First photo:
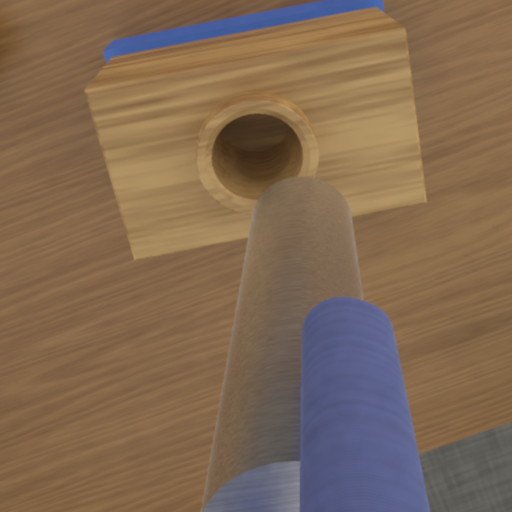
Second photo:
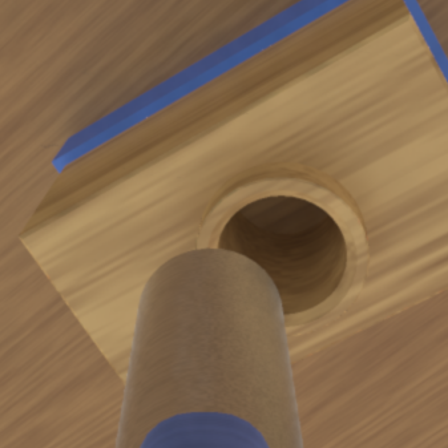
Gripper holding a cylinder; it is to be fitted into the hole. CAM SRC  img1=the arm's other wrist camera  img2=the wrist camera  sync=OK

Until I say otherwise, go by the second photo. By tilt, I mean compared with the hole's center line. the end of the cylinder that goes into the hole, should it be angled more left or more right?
right
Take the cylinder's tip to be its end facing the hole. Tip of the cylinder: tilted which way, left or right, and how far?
4° to the left
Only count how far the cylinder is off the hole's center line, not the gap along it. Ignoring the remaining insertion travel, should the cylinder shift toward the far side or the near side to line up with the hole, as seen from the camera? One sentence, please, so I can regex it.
It should shift toward the far side.
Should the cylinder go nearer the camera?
No
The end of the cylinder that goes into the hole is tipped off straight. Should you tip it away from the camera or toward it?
toward
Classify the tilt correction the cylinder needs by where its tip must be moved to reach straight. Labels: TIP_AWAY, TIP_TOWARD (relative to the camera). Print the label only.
TIP_TOWARD
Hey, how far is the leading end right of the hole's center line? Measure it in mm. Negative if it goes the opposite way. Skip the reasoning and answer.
-12.5
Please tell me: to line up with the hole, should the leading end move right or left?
right
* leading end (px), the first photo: x=301, y=223
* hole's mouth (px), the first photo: x=257, y=159
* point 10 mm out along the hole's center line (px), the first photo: x=258, y=171
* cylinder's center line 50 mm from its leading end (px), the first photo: x=300, y=332
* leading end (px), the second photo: x=210, y=315
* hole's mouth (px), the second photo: x=281, y=260
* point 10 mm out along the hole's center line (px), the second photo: x=280, y=280
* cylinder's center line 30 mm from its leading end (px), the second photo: x=209, y=399
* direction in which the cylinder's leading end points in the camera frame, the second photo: [0.00, -0.35, 0.94]
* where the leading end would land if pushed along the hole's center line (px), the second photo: x=222, y=247
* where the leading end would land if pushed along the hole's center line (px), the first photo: x=293, y=180
